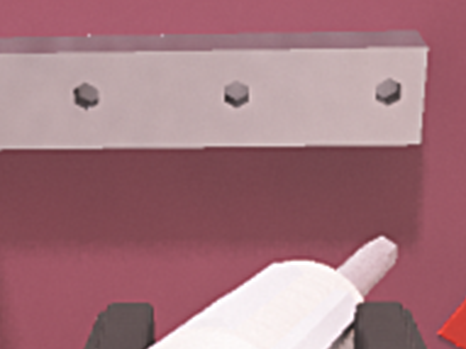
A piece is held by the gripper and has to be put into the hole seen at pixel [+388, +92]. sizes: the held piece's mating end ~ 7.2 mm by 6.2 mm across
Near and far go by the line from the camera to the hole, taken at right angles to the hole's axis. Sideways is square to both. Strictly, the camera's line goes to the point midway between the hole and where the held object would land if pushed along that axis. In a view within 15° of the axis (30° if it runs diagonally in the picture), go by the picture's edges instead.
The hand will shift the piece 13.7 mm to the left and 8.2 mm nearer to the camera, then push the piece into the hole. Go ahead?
Not yet. That move goes the wrong way. Swing the piece's rear end 13° to the right and 18° further from the camera, pivoting on its leading end. Move the piece 13.7 mm to the right and 8.2 mm nearer to the camera. Then guide it straight in.
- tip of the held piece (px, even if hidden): x=382, y=252
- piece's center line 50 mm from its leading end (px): x=321, y=311
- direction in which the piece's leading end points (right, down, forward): [0.36, -0.30, 0.89]
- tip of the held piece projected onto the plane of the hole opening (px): x=351, y=136
